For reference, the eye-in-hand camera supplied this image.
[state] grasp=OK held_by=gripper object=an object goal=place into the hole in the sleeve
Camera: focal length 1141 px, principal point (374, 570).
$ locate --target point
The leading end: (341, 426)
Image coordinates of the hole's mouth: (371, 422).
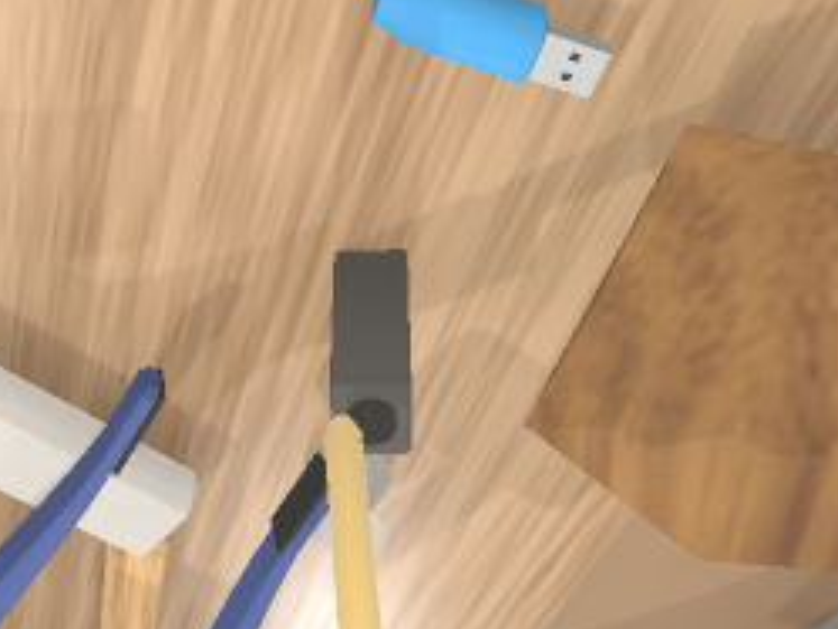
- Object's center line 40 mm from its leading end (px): (356, 599)
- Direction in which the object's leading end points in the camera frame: [-0.08, -0.75, 0.65]
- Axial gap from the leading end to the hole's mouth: 4.8 mm
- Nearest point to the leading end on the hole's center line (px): (371, 440)
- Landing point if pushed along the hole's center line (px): (342, 408)
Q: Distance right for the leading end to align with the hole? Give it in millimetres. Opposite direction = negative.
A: 5.3
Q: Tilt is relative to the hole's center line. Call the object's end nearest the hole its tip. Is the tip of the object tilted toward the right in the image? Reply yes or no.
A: no
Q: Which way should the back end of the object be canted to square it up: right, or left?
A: It should be canted left.
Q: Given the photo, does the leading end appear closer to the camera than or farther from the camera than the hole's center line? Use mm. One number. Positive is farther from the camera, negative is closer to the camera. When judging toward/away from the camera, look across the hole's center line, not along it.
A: -3.3
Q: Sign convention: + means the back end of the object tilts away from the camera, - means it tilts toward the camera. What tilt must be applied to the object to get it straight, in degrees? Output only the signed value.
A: +1.8
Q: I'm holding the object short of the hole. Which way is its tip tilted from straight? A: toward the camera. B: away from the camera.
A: B
